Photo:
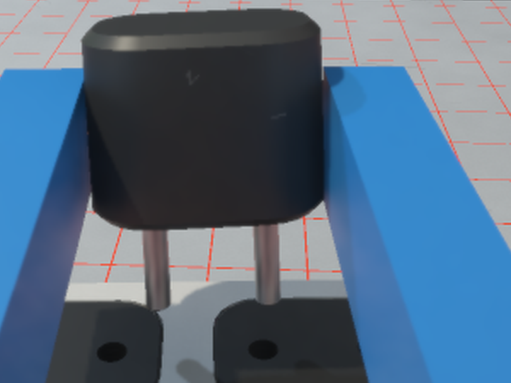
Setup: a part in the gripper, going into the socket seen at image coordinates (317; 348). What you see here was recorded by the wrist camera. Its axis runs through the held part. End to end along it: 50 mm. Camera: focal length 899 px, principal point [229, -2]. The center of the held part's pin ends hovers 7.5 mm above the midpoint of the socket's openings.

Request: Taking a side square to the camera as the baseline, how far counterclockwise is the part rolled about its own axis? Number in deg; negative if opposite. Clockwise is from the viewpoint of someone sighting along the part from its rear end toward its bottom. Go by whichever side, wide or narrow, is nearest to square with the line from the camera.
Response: -1
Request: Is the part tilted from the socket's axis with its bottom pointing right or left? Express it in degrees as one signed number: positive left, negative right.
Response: -3
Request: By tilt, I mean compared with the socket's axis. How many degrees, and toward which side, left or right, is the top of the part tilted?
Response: 3 degrees, left
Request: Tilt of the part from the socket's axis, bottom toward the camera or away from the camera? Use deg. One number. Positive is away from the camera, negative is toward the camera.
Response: -8
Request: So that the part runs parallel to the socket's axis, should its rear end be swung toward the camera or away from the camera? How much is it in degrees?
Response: 8° toward
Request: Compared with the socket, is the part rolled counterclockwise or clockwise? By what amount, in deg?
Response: 0°
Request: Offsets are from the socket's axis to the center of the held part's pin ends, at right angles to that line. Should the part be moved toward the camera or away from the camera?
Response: toward the camera
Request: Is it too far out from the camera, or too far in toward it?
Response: Too far out from the camera, 1 mm.
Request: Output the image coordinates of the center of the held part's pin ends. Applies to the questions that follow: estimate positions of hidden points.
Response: [213, 303]
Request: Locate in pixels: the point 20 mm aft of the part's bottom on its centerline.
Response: [208, 193]
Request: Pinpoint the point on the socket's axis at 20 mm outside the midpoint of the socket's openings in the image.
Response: [321, 248]
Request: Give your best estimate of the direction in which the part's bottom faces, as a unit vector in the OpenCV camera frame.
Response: [0.04, 0.99, 0.15]
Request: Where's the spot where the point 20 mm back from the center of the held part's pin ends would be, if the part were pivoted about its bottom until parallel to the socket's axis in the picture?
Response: [213, 201]
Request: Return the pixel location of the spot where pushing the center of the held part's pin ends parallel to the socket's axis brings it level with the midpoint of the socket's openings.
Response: [213, 340]
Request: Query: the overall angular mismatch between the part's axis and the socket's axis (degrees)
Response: 9
